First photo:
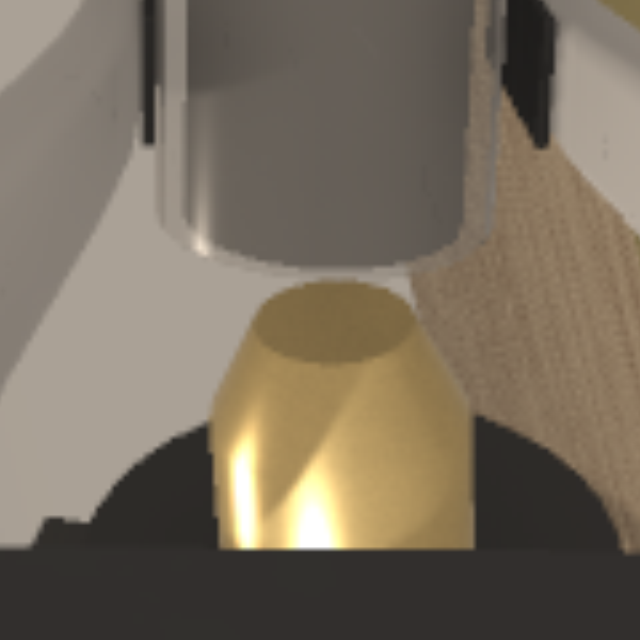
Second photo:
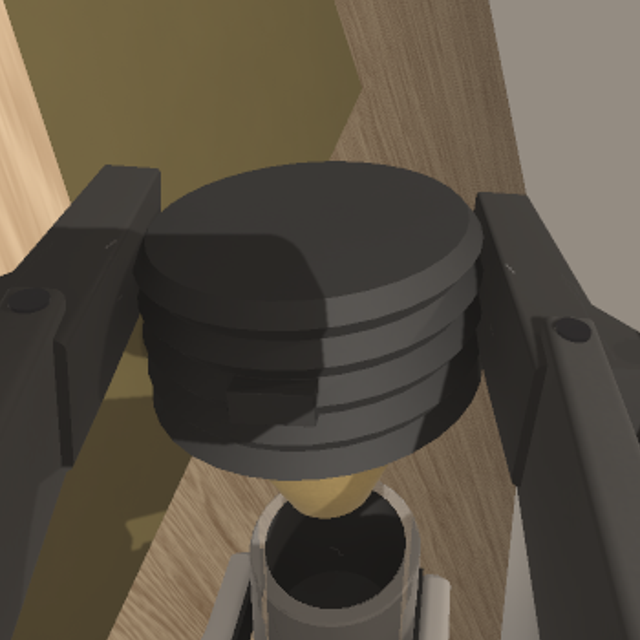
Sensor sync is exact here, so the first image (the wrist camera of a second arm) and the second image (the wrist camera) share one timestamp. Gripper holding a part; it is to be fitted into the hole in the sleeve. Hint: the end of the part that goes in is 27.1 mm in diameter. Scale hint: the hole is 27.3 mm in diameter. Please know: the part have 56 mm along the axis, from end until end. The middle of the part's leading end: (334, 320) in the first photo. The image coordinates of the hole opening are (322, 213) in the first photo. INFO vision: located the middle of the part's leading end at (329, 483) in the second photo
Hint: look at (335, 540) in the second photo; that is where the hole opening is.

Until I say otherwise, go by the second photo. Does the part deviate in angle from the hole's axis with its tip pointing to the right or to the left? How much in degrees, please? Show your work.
Tip at (329, 483)
50 mm back along its center line: (312, 248)
If it were straight, that would be at (332, 264)
The difference has a component of 20.3 px to the left
At about 6.0 px/mm, that's 20.3 / 6.0 = 3.4 mm
Its rear end leans asin(3.4 / 50) = 4° that way, so its tip points to the right
Answer: right, 4°

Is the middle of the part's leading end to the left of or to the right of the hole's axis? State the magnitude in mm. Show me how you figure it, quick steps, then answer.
Tip at (329, 483), hole at (335, 540)
Gap along the axis ≈ 12.5 mm
Pushed straight in, it lands at (329, 529)
Its miss has a component of 6.7 px to the left
Scale that way ≈ 5.11 px/mm
Offset = 6.7 / 5.11 = 1.3 mm
Answer: left, 1.3 mm

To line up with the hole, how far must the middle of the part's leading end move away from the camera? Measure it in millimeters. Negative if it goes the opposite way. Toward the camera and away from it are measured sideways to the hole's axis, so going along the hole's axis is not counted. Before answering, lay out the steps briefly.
The second photo: tip at (329, 483), hole at (335, 540)
The first photo: tip at (334, 320), hole at (322, 213)
Let g be the gap along the axis, d the offset away from the second photo's camera, and s the offset to the right in the second photo
s ≈ -1.3 mm
In the second photo it looks 9.5 mm out along the axis: 0.61 g + 0.79 d + 0.01 s = 9.5
In the first photo it looks 10.7 mm out along the axis: 0.93 g - 0.37 d - 0.03 s = 10.7
Solving: g = 12.4 mm, d = 2.4 mm
Answer: -2.4

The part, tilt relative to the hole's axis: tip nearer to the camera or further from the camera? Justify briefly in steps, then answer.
Tip at (329, 483)
50 mm back along its center line: (312, 248)
If it were straight, that would be at (332, 264)
The difference has a component of 17.8 px further from the camera
At about 3.36 px/mm, that's 17.8 / 3.36 = 5.3 mm
Its rear end leans asin(5.3 / 50) = 6° that way, so its tip points nearer to the camera
Answer: nearer
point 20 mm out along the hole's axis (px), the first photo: (317, 397)
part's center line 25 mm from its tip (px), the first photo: (345, 524)
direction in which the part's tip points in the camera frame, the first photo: [-0.08, -0.94, -0.34]
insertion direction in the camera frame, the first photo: [0.00, -0.97, -0.25]
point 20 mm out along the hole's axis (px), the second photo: (337, 465)
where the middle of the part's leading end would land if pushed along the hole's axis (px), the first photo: (337, 205)

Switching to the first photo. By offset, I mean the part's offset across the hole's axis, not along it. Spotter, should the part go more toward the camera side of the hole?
Yes

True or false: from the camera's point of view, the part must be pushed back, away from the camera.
False
